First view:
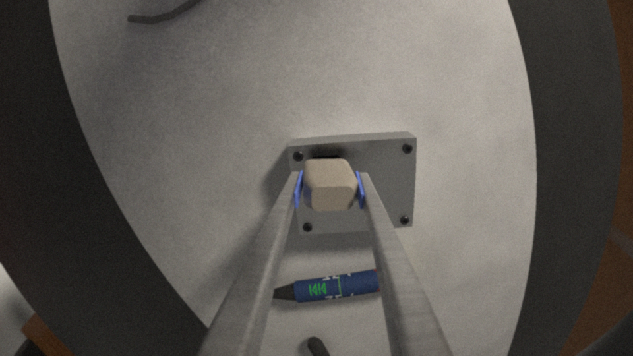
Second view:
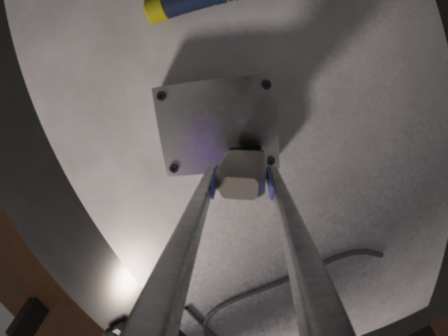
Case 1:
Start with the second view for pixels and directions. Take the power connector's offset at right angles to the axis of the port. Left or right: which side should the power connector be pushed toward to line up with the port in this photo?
left
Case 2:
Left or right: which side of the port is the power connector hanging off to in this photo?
right
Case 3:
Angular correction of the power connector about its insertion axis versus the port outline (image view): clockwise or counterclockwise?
counterclockwise
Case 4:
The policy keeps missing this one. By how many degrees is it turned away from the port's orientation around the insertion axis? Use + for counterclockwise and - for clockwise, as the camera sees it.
-5.1°
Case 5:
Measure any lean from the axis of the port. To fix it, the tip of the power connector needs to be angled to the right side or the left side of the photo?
It needs to be angled to the left side.
